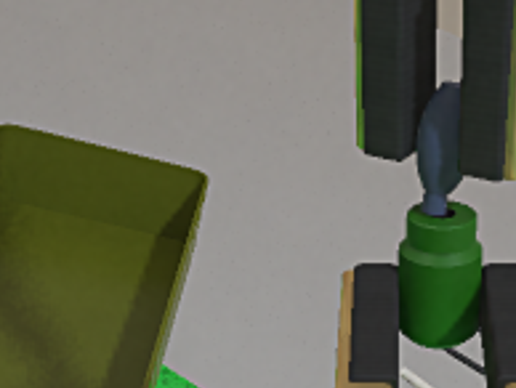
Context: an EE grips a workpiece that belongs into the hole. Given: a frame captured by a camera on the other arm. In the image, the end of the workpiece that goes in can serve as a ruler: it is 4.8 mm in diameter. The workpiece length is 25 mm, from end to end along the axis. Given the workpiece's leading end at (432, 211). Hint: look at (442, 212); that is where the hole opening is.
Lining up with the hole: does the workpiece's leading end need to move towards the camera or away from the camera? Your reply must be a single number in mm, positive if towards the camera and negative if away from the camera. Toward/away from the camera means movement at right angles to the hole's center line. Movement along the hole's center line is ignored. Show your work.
Tip at (432, 211), hole at (442, 212)
Gap along the axis ≈ 0.6 mm
Pushed straight in, it lands at (432, 214)
Its miss has a component of 2.0 px towards the camera
Scale that way ≈ 2.03 px/mm
Offset = 2.0 / 2.03 = 1.0 mm
Answer: -1.0
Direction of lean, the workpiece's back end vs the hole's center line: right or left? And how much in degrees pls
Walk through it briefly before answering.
Tip at (432, 211)
20 mm back along its center line: (452, 112)
If it were straight, that would be at (435, 113)
The difference has a component of 16.8 px right
At about 5.31 px/mm, that's 16.8 / 5.31 = 3.2 mm
Its back end leans asin(3.2 / 20) = 9° that way, so its tip points left
Answer: right, 9°
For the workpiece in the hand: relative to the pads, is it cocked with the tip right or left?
left
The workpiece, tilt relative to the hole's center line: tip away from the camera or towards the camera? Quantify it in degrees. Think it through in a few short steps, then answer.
If it were straight, the workpiece would be seen about 66° from end-on
It's seen about 74° from end-on
Its back end leans 74 - 66 = 8° away from the camera, so its tip points towards the camera
Answer: towards, 8°
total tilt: 11°
